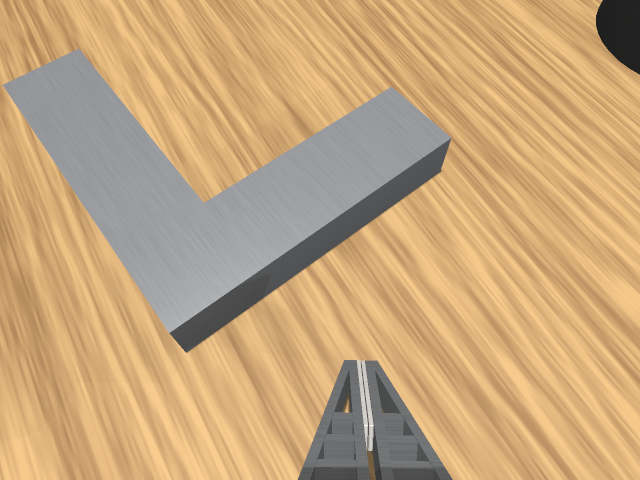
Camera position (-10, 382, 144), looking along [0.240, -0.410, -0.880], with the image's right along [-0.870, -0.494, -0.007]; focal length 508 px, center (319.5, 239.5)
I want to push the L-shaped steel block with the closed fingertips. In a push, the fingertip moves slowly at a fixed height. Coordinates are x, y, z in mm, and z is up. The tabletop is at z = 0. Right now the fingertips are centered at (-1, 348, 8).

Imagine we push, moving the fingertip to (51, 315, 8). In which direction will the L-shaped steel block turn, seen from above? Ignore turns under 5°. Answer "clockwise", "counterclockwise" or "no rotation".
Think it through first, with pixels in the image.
The push goes from (360, 371) to (261, 199).
In the image, it goes mostly up.
The center of mass is at (208, 185).
The push's line passes right of the center of mass.
Pushing up, right of the center of mass, turns it counterclockwise.
Answer: counterclockwise

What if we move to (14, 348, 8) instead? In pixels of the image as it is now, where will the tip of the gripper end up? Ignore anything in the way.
(310, 343)
